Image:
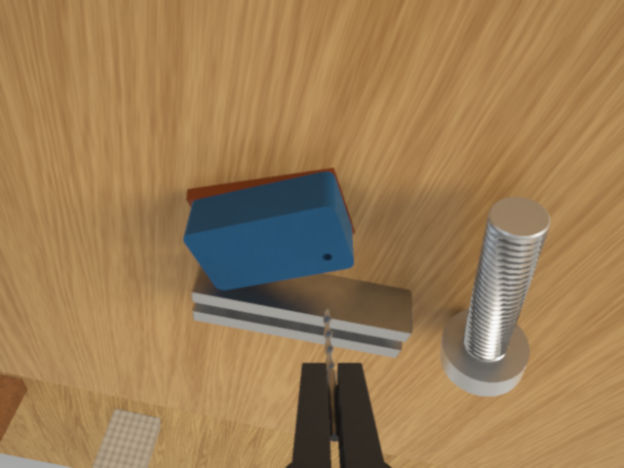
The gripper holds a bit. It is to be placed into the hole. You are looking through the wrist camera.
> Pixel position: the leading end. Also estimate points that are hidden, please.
(327,312)

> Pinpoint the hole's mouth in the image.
(326,257)

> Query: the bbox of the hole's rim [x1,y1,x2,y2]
[321, 253, 332, 260]

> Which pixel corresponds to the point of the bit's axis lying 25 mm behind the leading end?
(329,359)

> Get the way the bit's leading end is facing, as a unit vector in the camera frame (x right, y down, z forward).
[0.00, -0.46, 0.89]

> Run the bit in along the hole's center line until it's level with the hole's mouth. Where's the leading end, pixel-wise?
(326,263)

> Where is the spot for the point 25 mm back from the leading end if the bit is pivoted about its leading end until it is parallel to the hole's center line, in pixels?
(327,376)

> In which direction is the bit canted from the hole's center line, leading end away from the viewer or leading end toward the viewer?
Away

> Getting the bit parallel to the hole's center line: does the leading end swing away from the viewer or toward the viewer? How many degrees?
Toward, 19°

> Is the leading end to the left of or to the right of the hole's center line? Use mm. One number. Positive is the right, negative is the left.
0

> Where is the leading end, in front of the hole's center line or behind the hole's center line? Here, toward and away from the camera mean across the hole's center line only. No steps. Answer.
Behind

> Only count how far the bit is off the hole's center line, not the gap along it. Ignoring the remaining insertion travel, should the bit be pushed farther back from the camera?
No.
